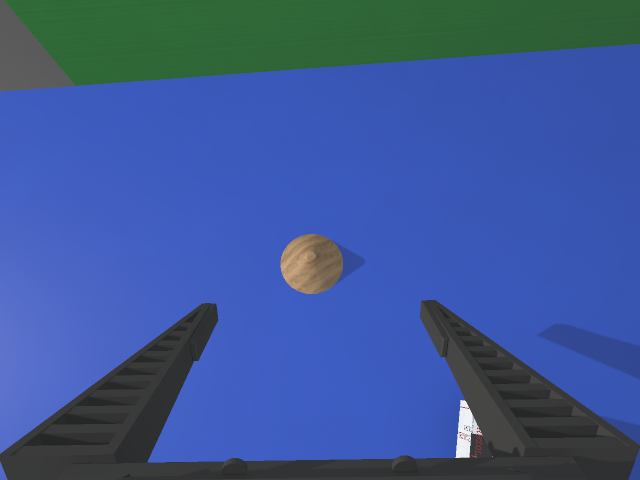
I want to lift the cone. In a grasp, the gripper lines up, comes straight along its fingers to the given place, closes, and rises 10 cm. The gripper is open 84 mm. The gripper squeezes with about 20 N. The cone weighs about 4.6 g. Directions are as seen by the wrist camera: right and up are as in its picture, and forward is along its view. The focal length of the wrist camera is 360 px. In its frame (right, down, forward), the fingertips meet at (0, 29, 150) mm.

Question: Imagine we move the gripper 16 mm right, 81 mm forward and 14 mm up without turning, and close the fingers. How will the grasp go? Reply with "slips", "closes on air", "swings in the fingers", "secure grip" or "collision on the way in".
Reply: slips

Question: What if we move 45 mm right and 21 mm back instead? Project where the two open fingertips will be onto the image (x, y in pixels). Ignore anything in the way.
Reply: (326, 323) and (562, 320)

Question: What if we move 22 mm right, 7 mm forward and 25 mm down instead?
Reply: (272, 365) and (465, 363)
